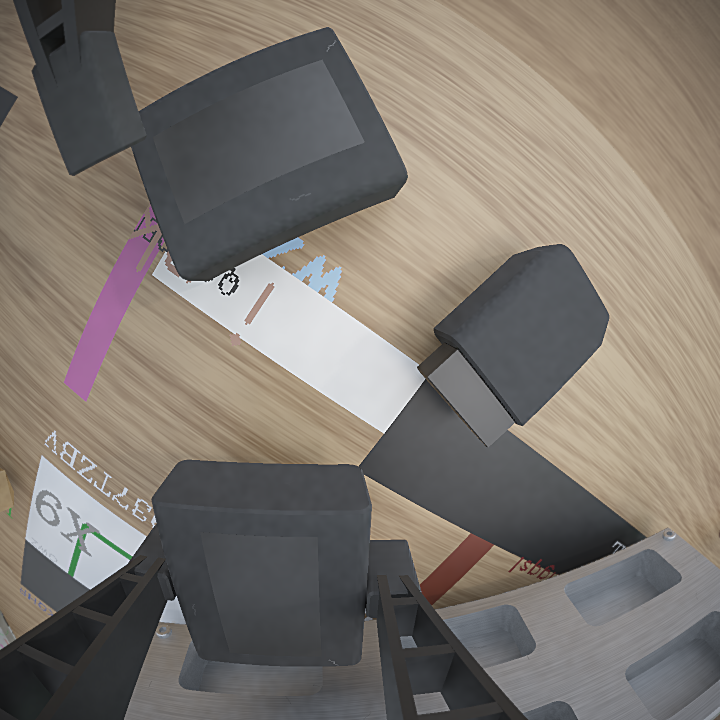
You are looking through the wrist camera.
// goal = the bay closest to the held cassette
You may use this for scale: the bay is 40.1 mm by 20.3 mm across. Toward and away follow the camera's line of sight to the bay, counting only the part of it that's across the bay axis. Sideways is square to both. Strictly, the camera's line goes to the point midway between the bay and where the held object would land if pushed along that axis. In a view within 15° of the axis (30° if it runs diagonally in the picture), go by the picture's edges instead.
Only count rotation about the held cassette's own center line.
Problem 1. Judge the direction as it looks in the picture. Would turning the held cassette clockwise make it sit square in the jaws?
yes

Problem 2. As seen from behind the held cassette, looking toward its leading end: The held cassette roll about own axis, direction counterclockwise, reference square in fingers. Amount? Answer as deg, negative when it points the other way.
3
